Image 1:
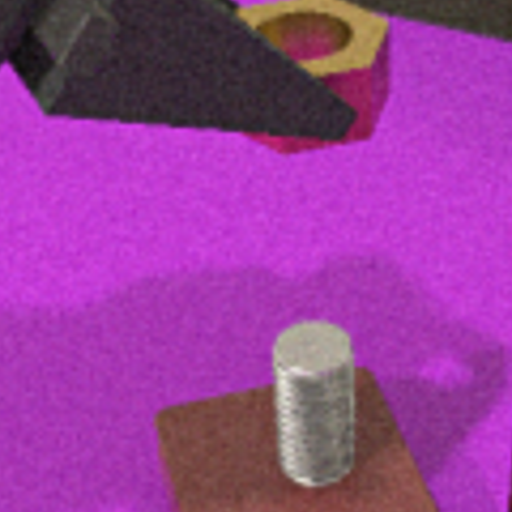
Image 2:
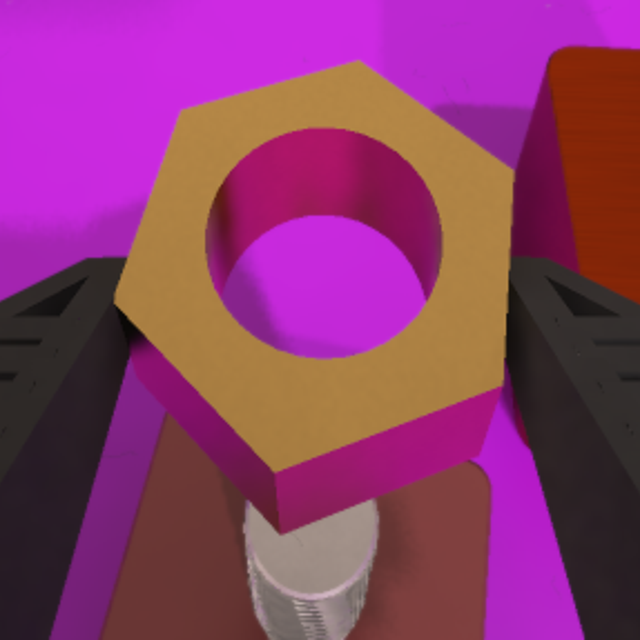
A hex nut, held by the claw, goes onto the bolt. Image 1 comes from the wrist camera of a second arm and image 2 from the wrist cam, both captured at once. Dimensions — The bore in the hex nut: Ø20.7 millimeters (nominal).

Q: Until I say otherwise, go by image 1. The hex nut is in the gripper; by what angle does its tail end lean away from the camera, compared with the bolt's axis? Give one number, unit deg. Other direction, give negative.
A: +1
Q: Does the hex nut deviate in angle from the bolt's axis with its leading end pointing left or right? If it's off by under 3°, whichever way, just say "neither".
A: neither
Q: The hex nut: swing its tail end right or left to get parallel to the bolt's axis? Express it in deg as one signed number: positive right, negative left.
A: +1
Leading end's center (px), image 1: (306, 108)
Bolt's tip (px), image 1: (313, 345)
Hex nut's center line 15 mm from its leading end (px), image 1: (303, 44)
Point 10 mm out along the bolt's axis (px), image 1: (312, 314)
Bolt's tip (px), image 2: (311, 515)
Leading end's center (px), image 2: (323, 315)
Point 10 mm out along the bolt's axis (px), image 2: (312, 493)
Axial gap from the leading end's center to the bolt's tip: 66.3 mm
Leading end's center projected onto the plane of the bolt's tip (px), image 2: (311, 513)
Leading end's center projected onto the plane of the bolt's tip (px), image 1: (314, 345)
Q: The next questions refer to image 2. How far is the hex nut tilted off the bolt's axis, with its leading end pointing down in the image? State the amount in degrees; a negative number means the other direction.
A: 0
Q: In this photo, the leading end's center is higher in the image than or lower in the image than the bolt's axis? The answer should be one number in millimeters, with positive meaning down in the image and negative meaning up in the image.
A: -0.2
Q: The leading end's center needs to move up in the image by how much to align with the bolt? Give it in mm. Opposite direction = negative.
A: -0.2
